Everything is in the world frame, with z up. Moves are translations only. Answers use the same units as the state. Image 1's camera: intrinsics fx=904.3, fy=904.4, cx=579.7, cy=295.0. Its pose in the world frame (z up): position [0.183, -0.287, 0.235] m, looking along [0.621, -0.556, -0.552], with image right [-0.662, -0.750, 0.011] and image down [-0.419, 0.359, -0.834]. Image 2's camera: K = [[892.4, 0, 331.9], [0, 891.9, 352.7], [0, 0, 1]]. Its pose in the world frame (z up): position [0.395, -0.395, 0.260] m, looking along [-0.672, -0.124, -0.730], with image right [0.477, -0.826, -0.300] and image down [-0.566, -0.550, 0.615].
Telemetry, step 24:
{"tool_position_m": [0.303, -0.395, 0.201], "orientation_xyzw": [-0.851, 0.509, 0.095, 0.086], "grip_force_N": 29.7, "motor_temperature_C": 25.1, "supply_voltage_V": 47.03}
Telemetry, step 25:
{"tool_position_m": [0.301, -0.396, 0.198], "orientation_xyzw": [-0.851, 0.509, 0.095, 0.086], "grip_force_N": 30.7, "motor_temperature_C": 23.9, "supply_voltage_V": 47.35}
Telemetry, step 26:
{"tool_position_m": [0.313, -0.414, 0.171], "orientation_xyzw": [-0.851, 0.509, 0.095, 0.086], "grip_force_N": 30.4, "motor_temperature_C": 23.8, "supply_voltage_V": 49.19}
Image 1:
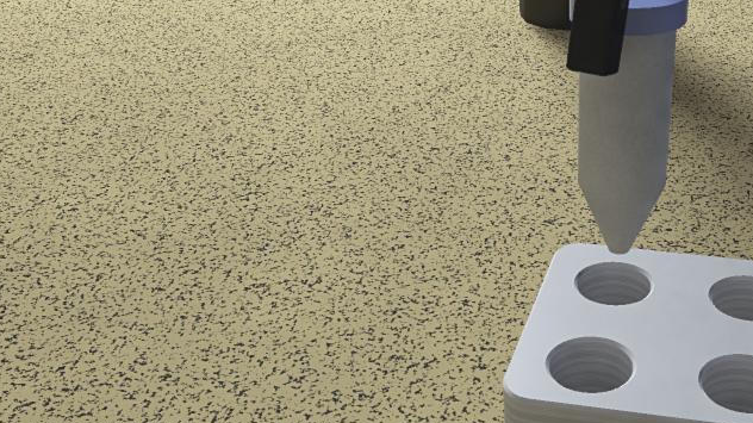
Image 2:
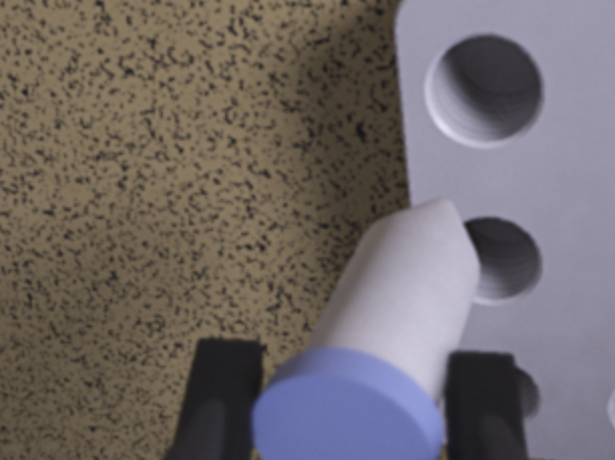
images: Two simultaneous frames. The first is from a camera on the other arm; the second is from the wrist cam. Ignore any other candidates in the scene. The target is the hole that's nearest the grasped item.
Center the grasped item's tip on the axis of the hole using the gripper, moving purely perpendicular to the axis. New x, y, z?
[0.319, -0.411, 0.171]
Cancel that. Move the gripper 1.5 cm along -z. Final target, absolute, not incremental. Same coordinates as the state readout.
[0.313, -0.414, 0.156]
